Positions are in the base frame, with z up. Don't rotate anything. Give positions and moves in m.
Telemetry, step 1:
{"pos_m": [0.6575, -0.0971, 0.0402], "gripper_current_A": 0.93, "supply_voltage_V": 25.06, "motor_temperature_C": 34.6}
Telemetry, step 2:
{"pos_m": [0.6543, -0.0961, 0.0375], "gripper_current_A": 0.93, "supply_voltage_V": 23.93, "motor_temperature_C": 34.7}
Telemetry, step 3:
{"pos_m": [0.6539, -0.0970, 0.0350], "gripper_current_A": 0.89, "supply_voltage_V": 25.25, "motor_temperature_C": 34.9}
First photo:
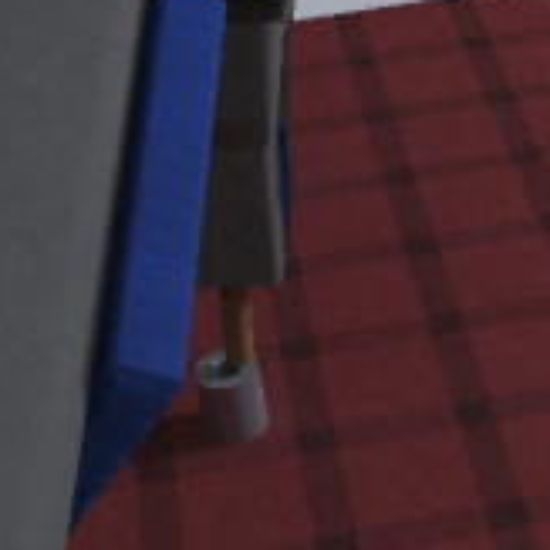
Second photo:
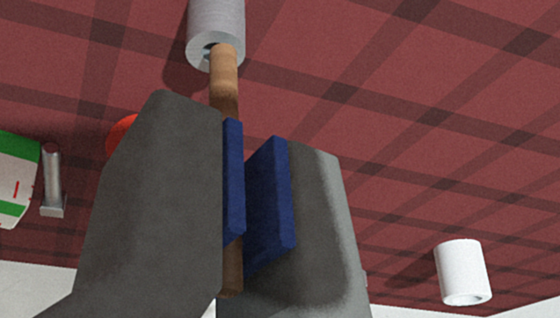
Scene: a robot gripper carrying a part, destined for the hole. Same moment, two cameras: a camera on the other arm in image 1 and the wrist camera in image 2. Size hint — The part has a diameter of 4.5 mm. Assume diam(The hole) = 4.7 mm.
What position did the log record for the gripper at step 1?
[0.6575, -0.0971, 0.0402]

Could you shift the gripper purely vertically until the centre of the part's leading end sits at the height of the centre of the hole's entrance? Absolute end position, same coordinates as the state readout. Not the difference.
[0.6539, -0.0970, 0.0333]
